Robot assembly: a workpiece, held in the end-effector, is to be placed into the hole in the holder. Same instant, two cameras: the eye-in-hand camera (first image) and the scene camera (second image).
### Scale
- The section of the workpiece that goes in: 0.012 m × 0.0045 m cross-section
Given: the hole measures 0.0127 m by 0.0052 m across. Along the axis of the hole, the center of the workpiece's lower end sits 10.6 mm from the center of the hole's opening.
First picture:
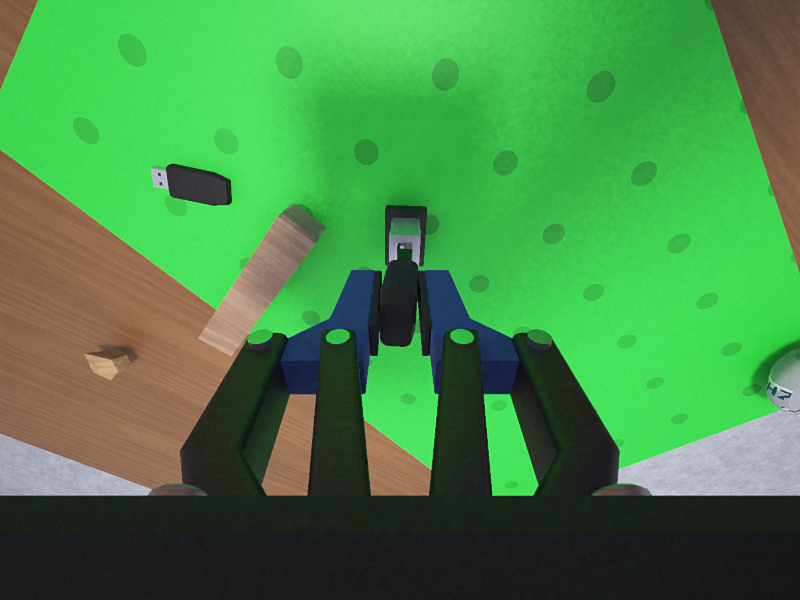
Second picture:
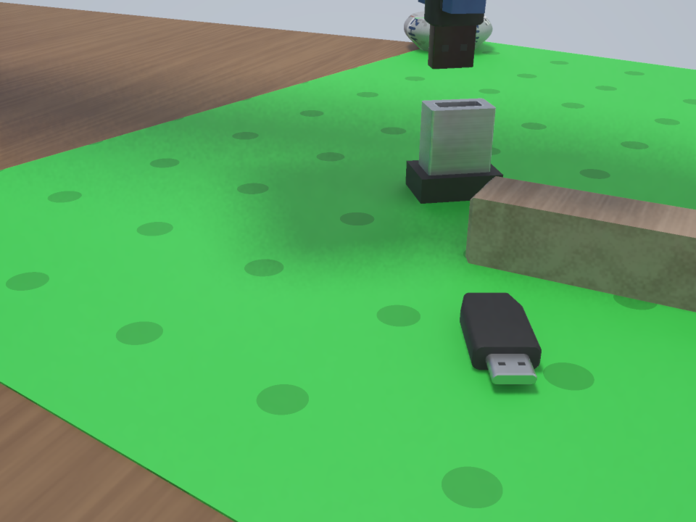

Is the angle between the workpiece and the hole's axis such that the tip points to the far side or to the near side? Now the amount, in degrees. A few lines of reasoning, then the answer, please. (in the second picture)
If it were straight, the workpiece would be seen about 78° from end-on
It's seen about 75° from end-on
Its rear end leans 78 - 75 = 3° to the near side, so its tip points to the far side
=> 3° to the far side
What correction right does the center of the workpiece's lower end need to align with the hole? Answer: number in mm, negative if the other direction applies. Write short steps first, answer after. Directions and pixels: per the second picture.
Tip at (450, 66), hole at (458, 104)
Gap along the axis ≈ 10.6 mm
Pushed straight in, it lands at (447, 104)
Its miss has a component of 10.6 px left
Scale that way ≈ 3.55 px/mm
Offset = 10.6 / 3.55 = 3.0 mm
=> 3.0
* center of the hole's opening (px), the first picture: (404, 259)
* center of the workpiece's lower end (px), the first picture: (405, 265)
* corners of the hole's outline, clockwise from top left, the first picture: (397, 242), (411, 243), (410, 274), (396, 274)
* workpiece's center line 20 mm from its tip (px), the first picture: (400, 295)
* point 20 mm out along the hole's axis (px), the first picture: (402, 286)
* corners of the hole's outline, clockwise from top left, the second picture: (434, 102), (476, 101), (482, 105), (439, 107)
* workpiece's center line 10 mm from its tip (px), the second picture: (452, 30)
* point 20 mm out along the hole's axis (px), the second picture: (463, 32)
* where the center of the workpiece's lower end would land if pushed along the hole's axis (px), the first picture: (406, 251)
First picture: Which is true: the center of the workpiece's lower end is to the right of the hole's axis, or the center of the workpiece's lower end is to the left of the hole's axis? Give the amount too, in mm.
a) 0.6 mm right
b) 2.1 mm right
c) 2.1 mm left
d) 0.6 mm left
a
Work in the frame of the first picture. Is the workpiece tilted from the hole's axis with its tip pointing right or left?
right
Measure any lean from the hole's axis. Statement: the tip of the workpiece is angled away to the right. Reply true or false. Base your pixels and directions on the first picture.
true
